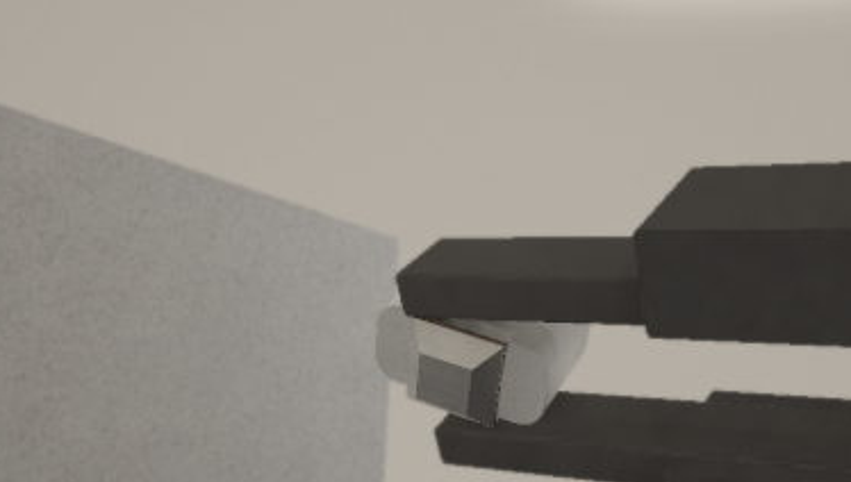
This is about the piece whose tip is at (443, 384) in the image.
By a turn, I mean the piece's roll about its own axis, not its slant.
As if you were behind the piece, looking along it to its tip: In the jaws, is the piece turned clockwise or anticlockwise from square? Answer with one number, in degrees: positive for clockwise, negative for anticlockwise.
-19
